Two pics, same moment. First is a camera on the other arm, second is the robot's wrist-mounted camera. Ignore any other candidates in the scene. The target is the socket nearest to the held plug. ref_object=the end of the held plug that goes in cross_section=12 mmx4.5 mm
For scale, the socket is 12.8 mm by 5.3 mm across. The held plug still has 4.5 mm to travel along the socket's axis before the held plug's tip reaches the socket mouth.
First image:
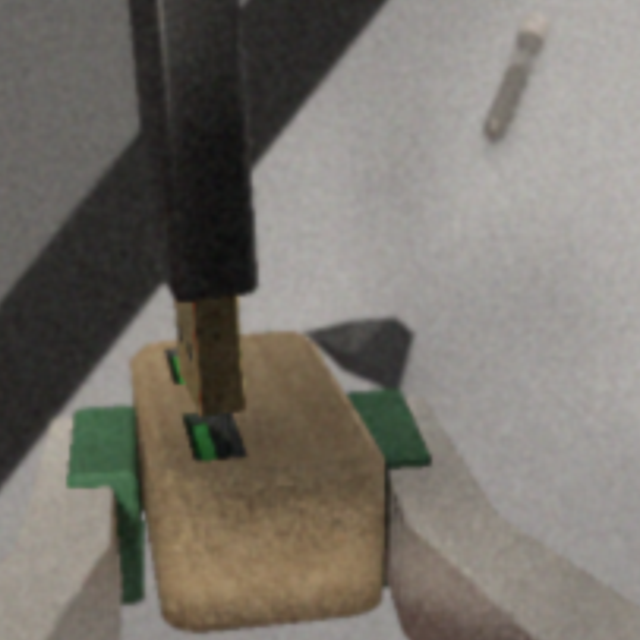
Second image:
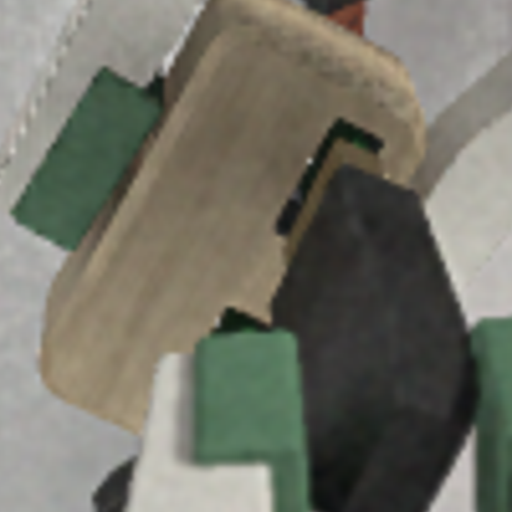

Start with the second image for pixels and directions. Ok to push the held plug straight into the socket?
No. Twist the held plug 4° clockwise, as seen from its rear end. Then guide it straight in.
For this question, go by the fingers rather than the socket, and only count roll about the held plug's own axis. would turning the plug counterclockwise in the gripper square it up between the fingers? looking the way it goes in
yes
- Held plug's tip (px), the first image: (211, 392)
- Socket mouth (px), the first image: (213, 434)
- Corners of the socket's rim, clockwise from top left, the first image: (181, 413), (231, 409), (248, 457), (194, 462)
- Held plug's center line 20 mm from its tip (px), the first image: (196, 196)
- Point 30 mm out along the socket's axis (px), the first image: (196, 137)
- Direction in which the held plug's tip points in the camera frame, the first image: [0.09, 0.93, 0.35]
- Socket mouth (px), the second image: (327, 186)
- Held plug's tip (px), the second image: (330, 203)
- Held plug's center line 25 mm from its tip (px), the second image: (360, 314)
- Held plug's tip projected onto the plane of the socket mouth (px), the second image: (327, 186)
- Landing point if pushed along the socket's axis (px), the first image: (213, 434)
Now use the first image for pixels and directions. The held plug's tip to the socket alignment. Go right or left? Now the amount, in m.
0.0000 m
